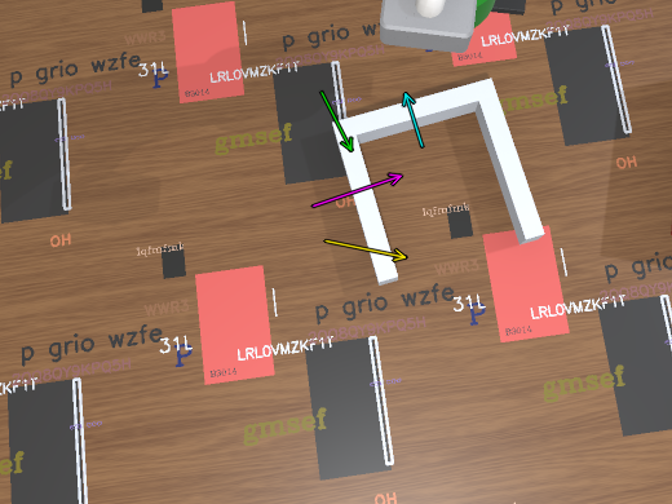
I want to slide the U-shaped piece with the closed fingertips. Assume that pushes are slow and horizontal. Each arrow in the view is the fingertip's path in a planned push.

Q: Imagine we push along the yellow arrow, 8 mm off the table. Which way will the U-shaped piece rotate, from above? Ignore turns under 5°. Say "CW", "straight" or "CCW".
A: CCW
